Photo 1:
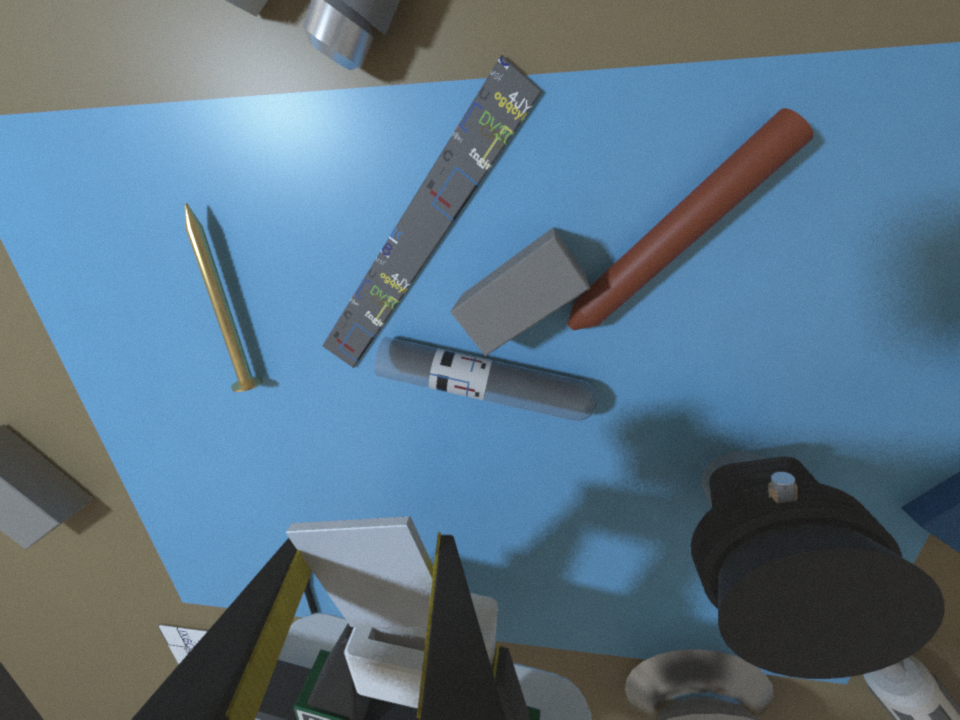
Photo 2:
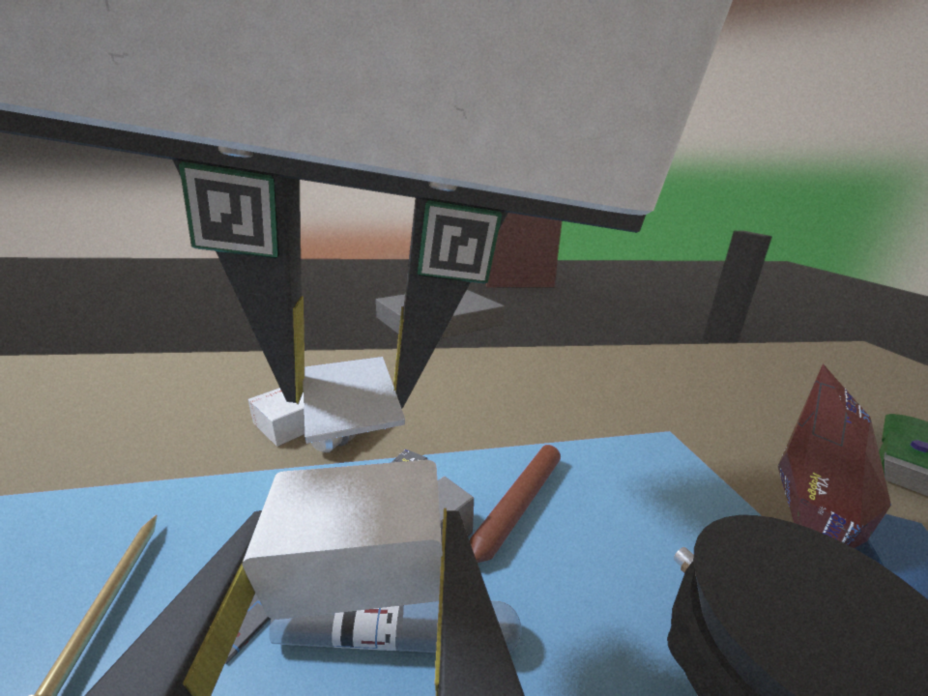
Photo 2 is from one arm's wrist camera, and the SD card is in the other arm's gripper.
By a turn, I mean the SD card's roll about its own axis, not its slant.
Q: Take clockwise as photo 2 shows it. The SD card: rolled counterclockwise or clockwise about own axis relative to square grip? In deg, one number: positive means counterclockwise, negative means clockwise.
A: 7

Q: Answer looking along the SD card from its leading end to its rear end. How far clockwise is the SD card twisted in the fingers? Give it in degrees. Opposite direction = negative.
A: -7

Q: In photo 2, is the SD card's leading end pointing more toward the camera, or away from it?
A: Toward
